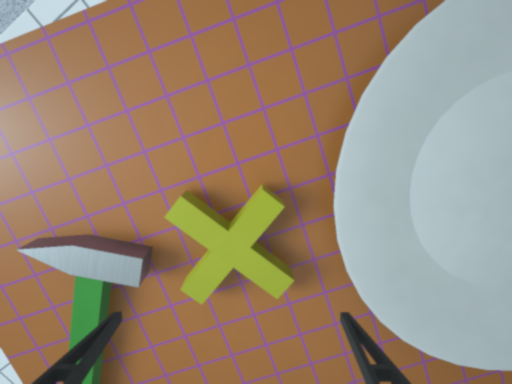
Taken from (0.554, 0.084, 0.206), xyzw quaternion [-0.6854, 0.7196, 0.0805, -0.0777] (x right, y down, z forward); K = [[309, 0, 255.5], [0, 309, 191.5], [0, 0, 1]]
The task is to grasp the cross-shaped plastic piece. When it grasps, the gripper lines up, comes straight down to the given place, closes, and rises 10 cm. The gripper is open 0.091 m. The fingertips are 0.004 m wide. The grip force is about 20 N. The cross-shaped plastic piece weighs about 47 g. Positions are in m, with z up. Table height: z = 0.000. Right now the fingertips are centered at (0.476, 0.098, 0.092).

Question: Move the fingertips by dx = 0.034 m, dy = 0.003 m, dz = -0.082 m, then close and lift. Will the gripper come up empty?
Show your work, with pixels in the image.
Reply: Open fingertips: (163, 192) and (302, 192)
Their height above the table: 0.010 m
Way in: clear.
The fingers overlap it by 0.008 m from their tips.
They only catch its edge, so the first finger pushes it aside.
Answer: Yes

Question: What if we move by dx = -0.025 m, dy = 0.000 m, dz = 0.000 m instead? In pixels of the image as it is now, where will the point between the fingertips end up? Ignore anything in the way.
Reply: (235, 366)

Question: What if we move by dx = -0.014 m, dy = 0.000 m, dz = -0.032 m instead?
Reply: (237, 302)

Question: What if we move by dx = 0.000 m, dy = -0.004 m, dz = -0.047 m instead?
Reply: (243, 265)

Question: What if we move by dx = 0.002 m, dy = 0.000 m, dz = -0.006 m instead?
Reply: (231, 304)

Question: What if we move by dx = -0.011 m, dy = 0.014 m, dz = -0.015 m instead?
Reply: (205, 317)

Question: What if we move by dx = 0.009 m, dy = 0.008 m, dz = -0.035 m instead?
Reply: (219, 260)
